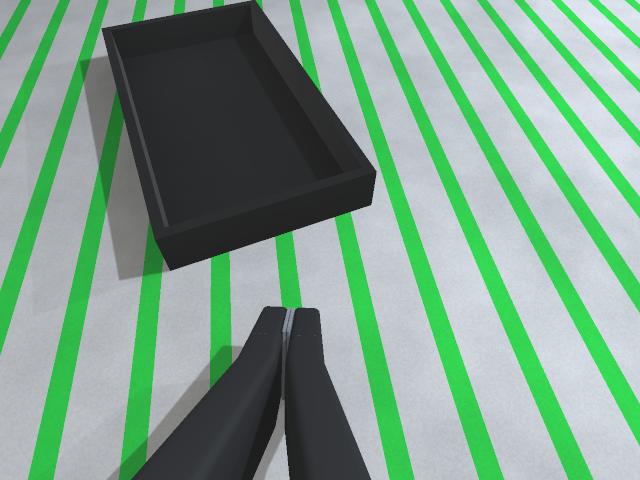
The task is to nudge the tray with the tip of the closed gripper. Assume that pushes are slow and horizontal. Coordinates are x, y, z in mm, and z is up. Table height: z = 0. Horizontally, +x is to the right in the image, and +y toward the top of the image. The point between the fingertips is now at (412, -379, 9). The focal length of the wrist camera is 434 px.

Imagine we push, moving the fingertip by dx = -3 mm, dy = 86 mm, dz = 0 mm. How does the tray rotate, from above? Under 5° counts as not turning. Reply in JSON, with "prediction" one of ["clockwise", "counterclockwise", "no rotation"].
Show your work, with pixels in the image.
The push goes from (290, 339) to (290, 147).
In the image, it goes mostly up.
The center of mass is at (222, 113). Projected to the push's height, it's at (221, 106).
The push's line passes right of the center of mass.
Pushing up, right of the center of mass, turns it counterclockwise.
Answer: {"prediction": "counterclockwise"}

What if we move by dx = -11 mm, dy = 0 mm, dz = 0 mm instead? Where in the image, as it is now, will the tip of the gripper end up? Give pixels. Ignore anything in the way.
(255, 339)
